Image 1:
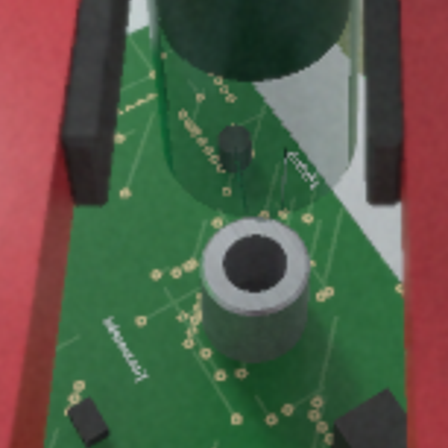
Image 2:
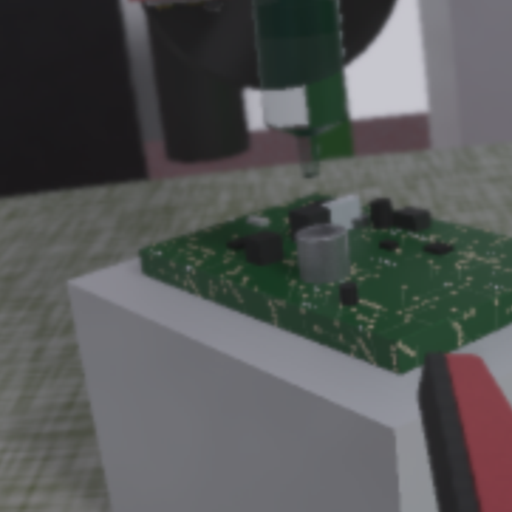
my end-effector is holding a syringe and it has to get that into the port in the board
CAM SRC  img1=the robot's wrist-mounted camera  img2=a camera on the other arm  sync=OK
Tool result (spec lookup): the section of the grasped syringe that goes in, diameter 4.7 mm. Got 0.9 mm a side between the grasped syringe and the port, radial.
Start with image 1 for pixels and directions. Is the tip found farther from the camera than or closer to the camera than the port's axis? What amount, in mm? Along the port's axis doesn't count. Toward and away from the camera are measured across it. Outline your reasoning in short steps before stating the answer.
Image 1: tip at (263, 204), port at (255, 263)
Image 2: tip at (310, 175), port at (320, 231)
Let g be the gap along the axis, d the offset away from image 1's camera, and s the offset to the right in image 1
s ≈ 0.7 mm
In image 1 it looks 5.3 mm out along the axis: 0.51 g + 0.86 d = 5.3
In image 2 it looks 11.8 mm out along the axis: 0.96 g - 0.29 d - 0.02 s = 11.8
Solving: g = 12.0 mm, d = -1.0 mm
=> Closer, 1.0 mm
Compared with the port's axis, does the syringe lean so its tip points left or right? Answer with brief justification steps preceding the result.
Tip at (263, 204)
30 mm back along its center line: (254, 2)
If it were straight, that would be at (267, 2)
The difference has a component of 12.7 px left
At about 12.24 px/mm, that's 12.7 / 12.24 = 1.0 mm
Its tail end leans asin(1.0 / 30) = 2° that way, so its tip points right
=> Right
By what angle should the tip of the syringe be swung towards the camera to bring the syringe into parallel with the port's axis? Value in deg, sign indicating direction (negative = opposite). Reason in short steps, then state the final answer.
Tip at (263, 204)
30 mm back along its center line: (254, 2)
If it were straight, that would be at (267, 2)
The difference has a component of 0.3 px closer to the camera
At about 9.59 px/mm, that's 0.3 / 9.59 = 0.0 mm
Its tail end leans asin(0.0 / 30) = 0° that way
=> 0
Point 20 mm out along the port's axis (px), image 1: (256, 147)
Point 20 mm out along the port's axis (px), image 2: (310, 138)
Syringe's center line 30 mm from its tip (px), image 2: (298, 32)
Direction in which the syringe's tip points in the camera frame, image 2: [0.10, 0.94, 0.34]
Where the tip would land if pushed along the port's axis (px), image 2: (317, 230)
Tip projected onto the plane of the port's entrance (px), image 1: (262, 272)
